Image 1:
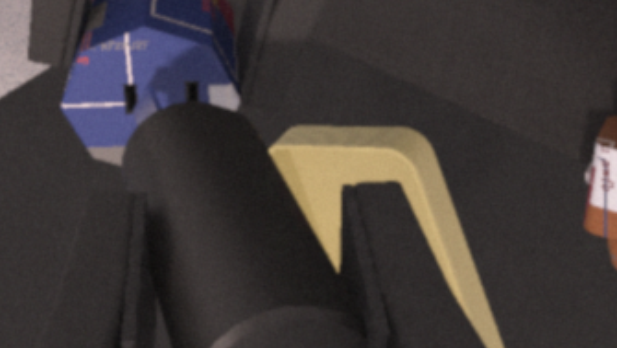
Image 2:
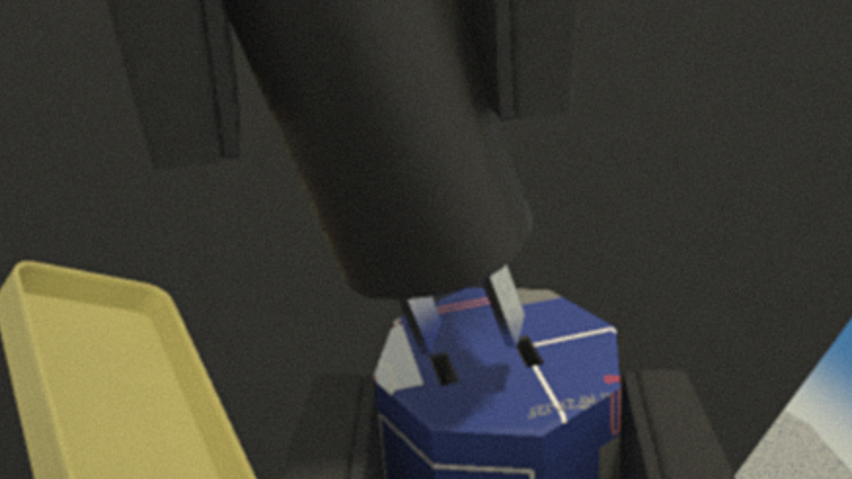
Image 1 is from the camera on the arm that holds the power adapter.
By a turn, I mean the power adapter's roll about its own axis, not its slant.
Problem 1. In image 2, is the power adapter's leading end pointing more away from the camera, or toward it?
away
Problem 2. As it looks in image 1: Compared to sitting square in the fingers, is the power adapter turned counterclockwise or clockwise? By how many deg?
30° clockwise
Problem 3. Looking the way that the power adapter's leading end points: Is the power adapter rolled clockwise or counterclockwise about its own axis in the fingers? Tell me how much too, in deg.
30° clockwise
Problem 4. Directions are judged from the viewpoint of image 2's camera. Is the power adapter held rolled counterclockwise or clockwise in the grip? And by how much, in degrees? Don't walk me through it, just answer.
30° clockwise
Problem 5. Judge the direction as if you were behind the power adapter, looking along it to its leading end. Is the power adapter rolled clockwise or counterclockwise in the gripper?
clockwise
